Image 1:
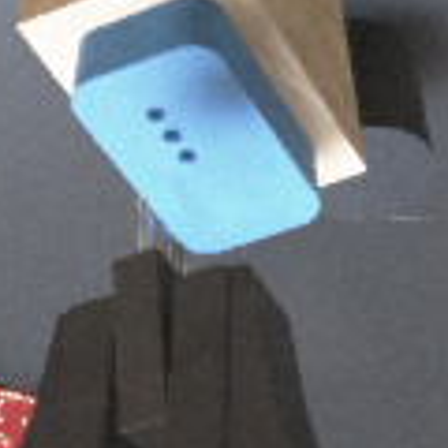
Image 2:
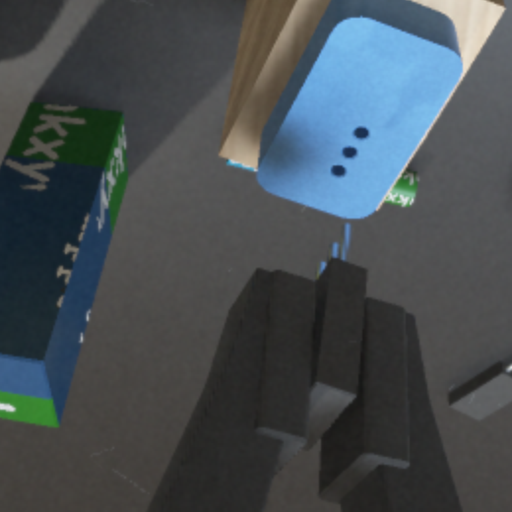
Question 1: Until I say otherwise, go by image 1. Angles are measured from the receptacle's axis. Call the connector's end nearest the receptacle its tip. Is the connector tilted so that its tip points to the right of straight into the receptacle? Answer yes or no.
no
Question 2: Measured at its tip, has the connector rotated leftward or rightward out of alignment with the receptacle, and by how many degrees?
Leftward, 4.4°
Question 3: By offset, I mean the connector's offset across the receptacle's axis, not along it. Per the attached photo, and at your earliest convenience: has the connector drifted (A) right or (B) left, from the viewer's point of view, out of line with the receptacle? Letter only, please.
B
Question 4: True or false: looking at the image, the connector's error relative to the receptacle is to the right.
False
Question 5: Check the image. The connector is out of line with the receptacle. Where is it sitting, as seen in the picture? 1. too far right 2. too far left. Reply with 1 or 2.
2
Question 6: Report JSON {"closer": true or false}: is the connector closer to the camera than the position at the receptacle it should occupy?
{"closer": true}
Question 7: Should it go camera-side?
No.
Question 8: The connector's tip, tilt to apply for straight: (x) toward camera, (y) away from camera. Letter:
x
